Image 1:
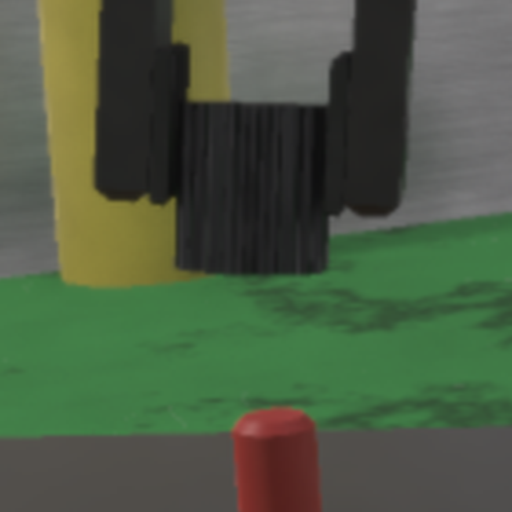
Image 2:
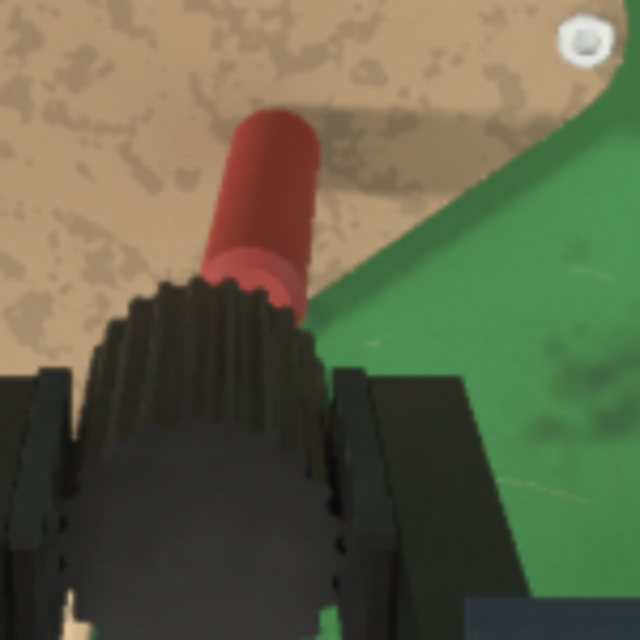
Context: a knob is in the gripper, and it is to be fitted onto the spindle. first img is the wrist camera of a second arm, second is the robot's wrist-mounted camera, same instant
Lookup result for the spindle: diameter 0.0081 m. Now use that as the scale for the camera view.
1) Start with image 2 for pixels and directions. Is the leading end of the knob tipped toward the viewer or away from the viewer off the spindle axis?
Away
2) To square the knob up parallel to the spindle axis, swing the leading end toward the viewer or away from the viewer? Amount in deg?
5.5 degrees toward
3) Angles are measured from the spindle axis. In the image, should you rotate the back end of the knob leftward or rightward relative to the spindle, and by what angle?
Leftward, 4.6°
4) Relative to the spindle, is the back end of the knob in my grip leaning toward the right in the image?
Yes
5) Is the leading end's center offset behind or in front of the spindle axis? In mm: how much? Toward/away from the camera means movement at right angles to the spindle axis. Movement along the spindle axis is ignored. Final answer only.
2 mm in front
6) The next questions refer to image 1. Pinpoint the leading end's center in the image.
(251, 269)
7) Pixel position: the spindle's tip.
(273, 415)
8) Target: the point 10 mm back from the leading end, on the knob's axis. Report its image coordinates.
(254, 166)
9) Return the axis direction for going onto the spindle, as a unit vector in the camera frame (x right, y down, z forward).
[0.08, 0.98, 0.16]
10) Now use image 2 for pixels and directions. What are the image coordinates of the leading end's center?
(207, 389)
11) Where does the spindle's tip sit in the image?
(249, 306)
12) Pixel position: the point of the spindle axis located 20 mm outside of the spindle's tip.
(219, 489)
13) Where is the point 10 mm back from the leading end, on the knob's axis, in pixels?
(202, 483)
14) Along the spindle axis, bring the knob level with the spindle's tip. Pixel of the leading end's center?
(229, 273)
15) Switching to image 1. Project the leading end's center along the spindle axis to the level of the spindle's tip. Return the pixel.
(261, 410)
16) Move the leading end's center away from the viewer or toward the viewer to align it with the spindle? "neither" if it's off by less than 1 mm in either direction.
Toward
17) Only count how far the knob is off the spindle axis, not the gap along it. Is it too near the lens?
No
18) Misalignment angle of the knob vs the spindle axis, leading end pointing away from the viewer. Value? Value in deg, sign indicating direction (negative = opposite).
-4.1
